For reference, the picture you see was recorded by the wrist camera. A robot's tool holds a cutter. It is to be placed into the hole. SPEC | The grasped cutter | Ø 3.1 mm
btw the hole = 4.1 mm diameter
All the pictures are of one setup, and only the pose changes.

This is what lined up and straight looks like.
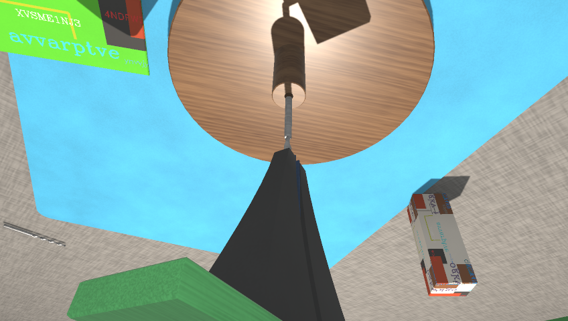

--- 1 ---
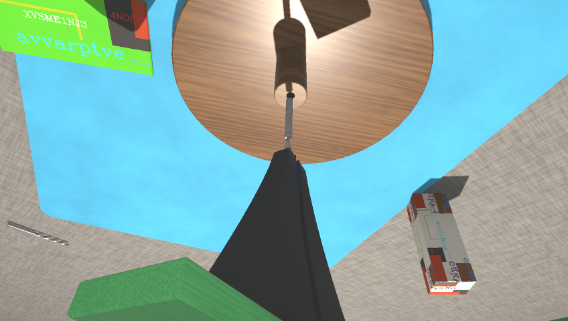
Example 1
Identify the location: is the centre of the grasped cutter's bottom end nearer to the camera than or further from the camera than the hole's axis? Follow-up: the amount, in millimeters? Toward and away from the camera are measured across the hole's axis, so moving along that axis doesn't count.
Nearer, 1.3 mm
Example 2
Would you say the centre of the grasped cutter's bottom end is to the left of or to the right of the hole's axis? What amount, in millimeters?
Left, 0.5 mm
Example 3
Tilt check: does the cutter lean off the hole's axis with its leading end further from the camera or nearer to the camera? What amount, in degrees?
Further, 1°
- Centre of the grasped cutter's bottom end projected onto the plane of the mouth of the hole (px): (289, 93)
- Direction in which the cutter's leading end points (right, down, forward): [0.03, -0.73, 0.68]
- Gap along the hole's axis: 4.6 mm

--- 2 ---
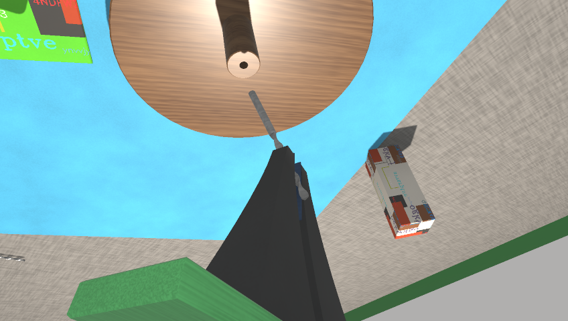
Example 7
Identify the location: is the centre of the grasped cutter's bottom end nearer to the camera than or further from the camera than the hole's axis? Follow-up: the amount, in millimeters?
Further, 1.0 mm
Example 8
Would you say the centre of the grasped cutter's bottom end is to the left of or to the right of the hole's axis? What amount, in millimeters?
Right, 1.4 mm
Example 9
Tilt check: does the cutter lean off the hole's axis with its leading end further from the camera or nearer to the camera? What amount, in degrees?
Nearer, 4°
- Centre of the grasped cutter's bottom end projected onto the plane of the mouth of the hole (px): (246, 66)
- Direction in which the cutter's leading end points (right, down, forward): [-0.39, -0.75, 0.53]
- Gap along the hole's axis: 19.1 mm

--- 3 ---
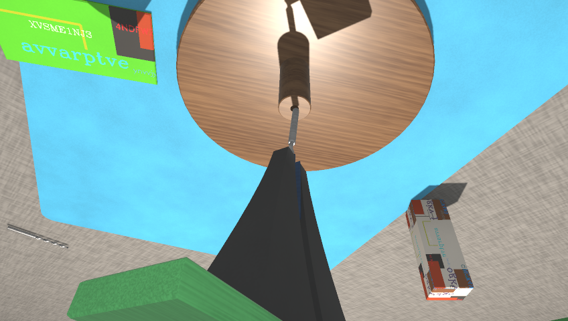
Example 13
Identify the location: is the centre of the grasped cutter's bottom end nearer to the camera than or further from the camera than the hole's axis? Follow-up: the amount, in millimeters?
Nearer, 1.1 mm
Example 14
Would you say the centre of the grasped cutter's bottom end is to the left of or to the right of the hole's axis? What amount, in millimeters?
Right, 0.7 mm
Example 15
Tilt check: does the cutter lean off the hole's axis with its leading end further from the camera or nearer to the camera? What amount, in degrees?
Further, 8°
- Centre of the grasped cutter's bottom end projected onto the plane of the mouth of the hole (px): (295, 106)
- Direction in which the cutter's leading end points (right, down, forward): [0.09, -0.64, 0.76]
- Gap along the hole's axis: 2.6 mm

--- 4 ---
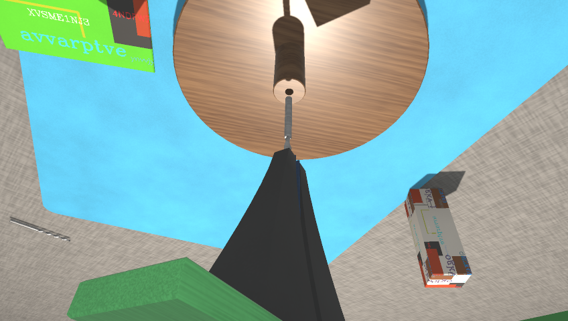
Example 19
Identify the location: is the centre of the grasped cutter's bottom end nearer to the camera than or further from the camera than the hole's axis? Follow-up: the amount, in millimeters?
Nearer, 3.3 mm
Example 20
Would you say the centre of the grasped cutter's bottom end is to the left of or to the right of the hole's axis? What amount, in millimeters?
Left, 0.2 mm
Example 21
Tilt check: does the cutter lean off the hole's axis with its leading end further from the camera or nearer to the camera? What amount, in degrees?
0°
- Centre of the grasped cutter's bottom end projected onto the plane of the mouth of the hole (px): (289, 86)
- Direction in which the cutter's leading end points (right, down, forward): [0.02, -0.74, 0.67]
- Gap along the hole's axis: 9.3 mm

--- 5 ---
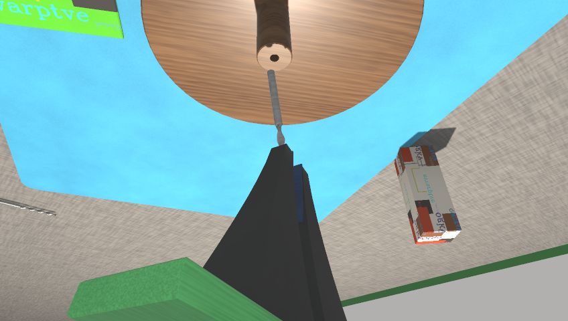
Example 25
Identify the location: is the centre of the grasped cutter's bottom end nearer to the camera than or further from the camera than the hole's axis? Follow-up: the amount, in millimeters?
Nearer, 2.2 mm
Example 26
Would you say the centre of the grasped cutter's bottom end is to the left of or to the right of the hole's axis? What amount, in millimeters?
Left, 1.8 mm
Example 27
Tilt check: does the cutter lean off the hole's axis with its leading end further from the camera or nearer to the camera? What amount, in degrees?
Nearer, 12°
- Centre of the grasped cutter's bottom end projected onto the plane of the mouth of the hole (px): (270, 54)
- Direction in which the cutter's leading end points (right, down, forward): [-0.14, -0.92, 0.37]
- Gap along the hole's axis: 11.0 mm

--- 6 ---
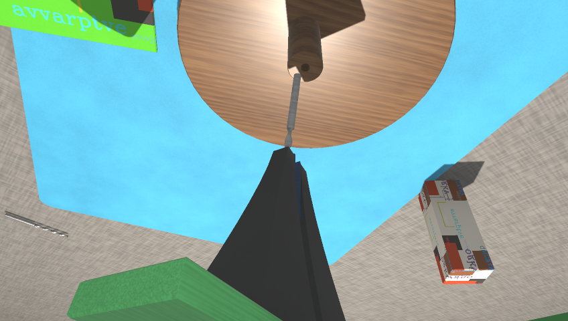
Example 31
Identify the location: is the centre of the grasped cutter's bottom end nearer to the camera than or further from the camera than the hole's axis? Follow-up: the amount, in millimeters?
Nearer, 1.7 mm
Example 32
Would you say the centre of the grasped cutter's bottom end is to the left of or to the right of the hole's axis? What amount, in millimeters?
Left, 3.4 mm
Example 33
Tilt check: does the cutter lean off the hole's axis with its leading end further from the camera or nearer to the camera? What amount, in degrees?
Nearer, 20°
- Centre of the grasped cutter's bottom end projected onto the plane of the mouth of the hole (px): (297, 64)
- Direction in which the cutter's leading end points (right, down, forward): [0.13, -0.92, 0.36]
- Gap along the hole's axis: 7.8 mm

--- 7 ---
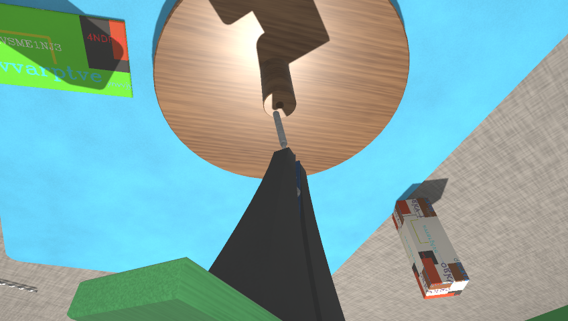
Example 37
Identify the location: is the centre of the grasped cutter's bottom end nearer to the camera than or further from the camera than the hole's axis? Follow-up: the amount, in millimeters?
Further, 2.4 mm
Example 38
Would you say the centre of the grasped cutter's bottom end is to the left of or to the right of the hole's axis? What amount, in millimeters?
Left, 2.4 mm
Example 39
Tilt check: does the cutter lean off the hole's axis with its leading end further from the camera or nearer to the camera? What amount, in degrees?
Further, 6°
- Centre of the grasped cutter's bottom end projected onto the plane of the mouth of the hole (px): (275, 110)
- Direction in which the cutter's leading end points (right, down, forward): [-0.15, -0.60, 0.79]
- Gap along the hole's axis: 2.7 mm
